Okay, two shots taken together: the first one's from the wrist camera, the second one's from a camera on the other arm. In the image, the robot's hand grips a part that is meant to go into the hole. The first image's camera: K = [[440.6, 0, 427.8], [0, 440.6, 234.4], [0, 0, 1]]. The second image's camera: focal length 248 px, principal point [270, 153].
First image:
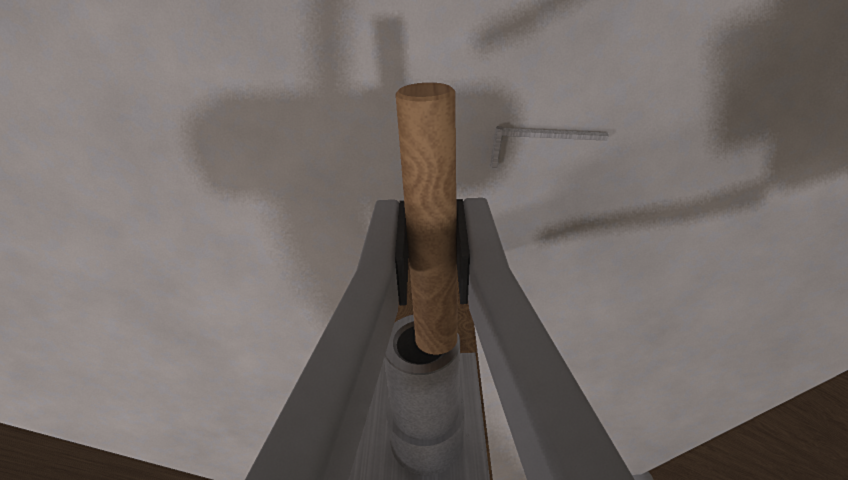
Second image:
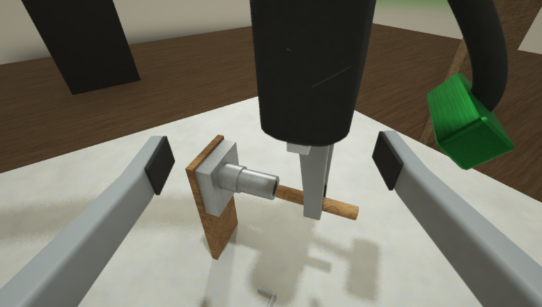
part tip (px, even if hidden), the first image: [436, 339]
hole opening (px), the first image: [421, 341]
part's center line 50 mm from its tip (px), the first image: [429, 193]
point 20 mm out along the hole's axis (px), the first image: [418, 295]
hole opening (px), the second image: [275, 188]
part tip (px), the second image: [277, 190]
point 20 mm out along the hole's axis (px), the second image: [295, 193]
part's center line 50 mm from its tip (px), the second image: [329, 205]
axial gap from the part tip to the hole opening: 3.3 mm
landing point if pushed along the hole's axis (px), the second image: [274, 189]
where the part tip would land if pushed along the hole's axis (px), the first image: [436, 346]
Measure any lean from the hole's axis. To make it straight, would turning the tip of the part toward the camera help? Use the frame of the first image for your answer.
No
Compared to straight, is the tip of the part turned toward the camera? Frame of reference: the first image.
Yes
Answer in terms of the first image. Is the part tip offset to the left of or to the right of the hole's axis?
right
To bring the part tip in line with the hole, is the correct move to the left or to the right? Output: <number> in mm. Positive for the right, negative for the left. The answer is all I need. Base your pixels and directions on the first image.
-4.8
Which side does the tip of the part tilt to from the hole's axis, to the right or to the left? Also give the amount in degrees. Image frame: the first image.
right, 1 deg
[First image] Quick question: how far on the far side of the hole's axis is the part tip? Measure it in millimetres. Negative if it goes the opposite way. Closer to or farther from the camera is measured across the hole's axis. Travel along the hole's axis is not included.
-2.5
